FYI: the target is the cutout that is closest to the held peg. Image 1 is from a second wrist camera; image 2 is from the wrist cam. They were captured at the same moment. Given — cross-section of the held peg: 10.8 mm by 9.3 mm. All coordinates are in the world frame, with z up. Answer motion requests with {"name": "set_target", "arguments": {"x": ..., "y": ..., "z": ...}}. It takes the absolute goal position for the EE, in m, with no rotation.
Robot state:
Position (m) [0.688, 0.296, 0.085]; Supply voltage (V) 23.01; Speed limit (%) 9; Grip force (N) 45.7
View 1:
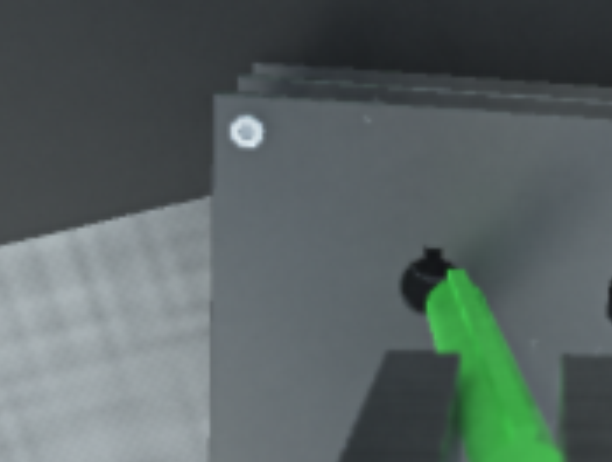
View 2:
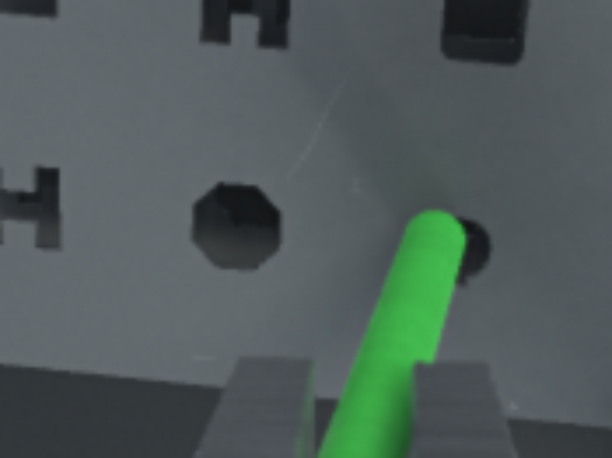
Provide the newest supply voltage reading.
23.01 V
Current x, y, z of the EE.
[0.688, 0.296, 0.085]
